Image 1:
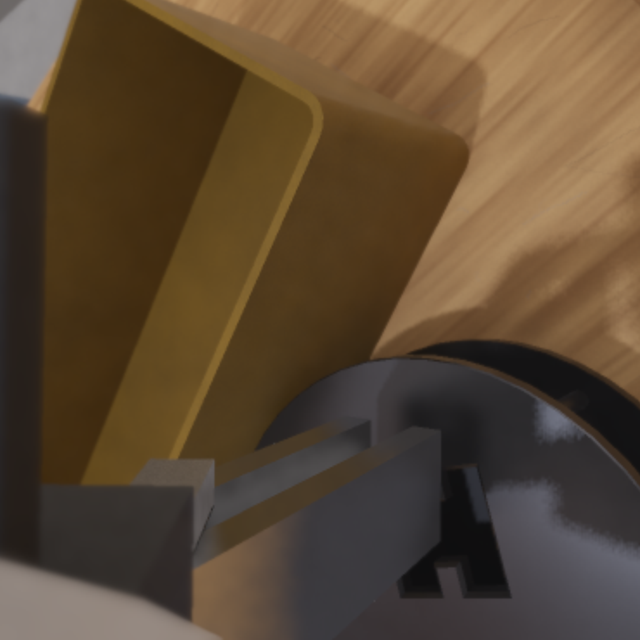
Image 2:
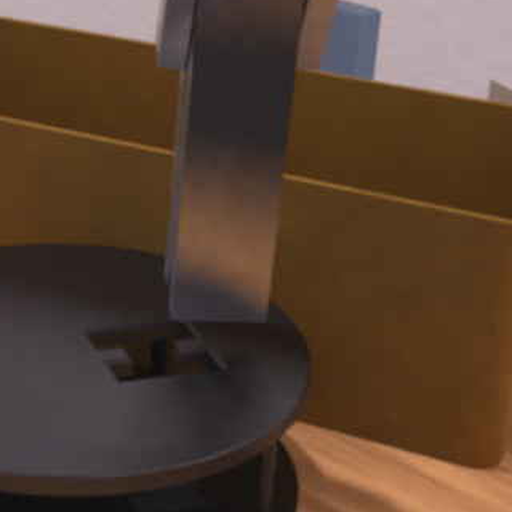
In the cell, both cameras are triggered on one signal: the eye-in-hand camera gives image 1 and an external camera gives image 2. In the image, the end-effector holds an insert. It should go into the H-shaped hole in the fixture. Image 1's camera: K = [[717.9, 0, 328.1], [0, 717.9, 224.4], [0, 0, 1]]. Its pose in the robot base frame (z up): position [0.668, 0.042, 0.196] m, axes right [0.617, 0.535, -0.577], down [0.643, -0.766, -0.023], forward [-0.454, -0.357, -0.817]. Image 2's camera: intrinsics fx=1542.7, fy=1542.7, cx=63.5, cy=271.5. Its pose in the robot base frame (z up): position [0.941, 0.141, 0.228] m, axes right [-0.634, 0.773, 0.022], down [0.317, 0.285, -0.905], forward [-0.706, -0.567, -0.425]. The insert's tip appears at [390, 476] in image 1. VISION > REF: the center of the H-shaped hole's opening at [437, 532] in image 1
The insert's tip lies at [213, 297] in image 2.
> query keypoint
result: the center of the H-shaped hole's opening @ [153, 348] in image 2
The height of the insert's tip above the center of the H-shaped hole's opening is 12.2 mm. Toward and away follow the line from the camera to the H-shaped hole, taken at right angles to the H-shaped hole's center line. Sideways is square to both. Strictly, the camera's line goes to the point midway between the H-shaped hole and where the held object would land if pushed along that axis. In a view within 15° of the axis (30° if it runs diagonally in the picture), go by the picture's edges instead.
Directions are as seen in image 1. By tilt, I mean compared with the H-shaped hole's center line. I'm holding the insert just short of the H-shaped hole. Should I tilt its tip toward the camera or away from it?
Toward the camera.

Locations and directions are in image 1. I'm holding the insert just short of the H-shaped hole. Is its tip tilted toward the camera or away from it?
Away from the camera.

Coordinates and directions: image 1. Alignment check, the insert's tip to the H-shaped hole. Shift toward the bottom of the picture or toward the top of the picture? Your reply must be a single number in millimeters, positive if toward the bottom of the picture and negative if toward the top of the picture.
+15.5

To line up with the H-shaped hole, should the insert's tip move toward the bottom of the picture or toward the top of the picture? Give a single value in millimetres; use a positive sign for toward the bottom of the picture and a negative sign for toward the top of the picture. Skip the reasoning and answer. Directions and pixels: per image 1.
+15.5

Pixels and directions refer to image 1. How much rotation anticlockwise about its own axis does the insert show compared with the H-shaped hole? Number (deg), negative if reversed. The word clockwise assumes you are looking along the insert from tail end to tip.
-16.4

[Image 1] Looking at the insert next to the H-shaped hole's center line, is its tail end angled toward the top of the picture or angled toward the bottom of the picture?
down

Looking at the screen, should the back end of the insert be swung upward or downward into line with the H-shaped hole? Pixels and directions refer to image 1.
upward
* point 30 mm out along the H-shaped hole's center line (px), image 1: [369, 582]
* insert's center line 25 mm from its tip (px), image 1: [335, 510]
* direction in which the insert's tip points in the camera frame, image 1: [0.51, 0.04, 0.86]
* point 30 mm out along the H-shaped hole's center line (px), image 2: [159, 241]
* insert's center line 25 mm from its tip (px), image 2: [222, 210]
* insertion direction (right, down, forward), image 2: [-0.02, 0.90, 0.43]
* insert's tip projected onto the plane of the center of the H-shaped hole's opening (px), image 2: [211, 339]
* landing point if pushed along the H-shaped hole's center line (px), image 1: [416, 462]
